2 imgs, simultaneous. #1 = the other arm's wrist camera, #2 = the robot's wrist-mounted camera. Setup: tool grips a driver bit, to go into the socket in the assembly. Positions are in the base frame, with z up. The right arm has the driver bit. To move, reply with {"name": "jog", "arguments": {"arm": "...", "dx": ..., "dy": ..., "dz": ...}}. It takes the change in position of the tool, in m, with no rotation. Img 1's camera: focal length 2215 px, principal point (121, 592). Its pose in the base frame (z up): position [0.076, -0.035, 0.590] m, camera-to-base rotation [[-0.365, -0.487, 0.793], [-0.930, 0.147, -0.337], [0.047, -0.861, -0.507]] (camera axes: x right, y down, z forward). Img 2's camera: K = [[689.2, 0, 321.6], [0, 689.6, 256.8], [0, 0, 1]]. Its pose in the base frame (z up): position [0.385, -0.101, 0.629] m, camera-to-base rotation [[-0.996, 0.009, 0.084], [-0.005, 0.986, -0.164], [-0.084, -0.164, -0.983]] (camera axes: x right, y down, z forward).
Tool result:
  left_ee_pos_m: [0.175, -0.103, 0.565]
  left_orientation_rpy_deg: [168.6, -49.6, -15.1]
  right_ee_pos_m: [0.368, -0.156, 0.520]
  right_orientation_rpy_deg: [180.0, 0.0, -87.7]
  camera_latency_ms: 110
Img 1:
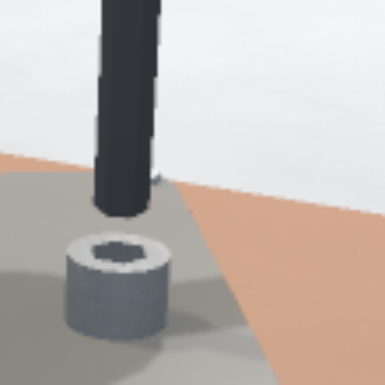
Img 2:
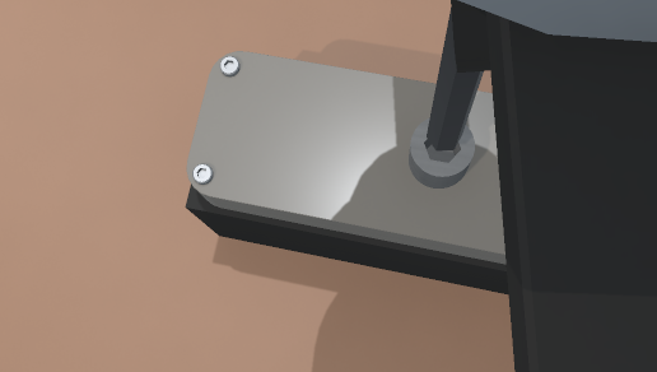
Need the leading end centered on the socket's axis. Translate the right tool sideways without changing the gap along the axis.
{"name": "jog", "arguments": {"arm": "right", "dx": 0.000, "dy": 0.000, "dz": 0.000}}
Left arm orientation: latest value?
[168.6, -49.6, -15.1]
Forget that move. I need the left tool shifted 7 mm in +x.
{"name": "jog", "arguments": {"arm": "left", "dx": 0.007, "dy": 0.000, "dz": 0.000}}
